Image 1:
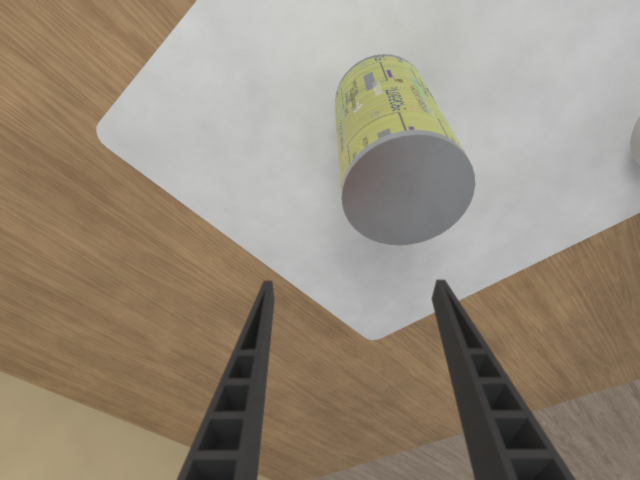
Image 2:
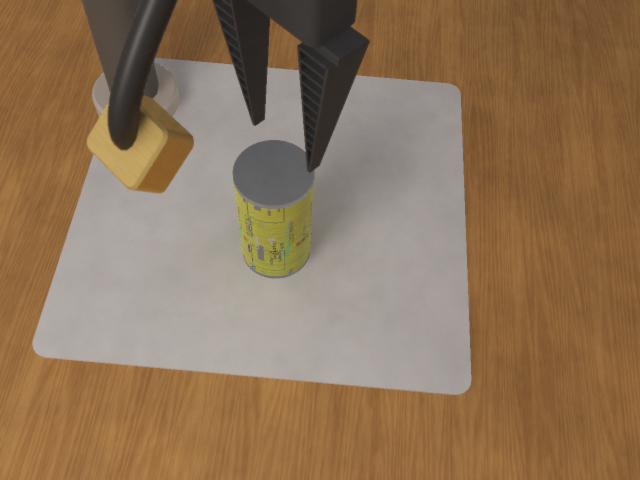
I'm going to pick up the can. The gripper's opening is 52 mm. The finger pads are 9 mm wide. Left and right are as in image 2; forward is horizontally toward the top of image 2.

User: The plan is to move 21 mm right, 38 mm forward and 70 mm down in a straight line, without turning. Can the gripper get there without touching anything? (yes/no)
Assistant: yes
